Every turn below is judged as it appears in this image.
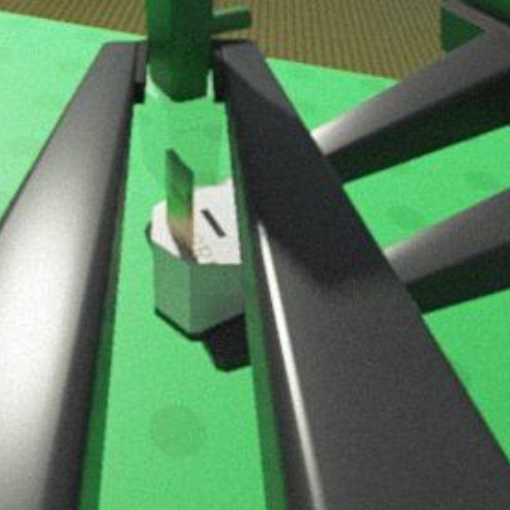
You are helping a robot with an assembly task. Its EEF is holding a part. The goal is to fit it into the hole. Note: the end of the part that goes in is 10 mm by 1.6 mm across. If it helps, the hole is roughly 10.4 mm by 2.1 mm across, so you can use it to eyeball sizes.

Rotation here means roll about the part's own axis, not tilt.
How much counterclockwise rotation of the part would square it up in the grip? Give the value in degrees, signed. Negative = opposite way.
-26
